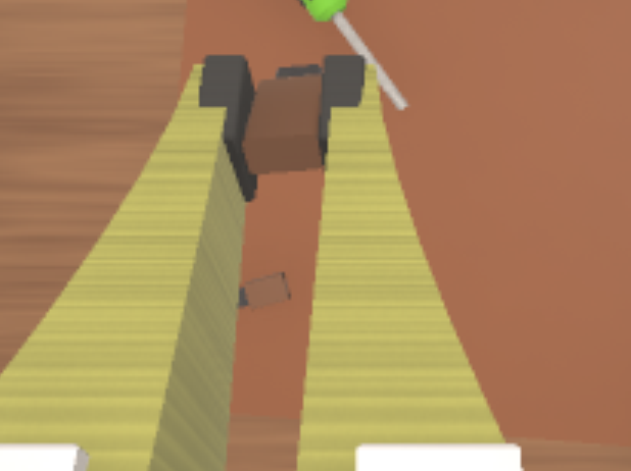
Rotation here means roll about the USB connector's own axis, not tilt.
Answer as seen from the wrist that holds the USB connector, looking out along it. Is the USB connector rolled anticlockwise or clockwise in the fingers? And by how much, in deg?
6° anticlockwise
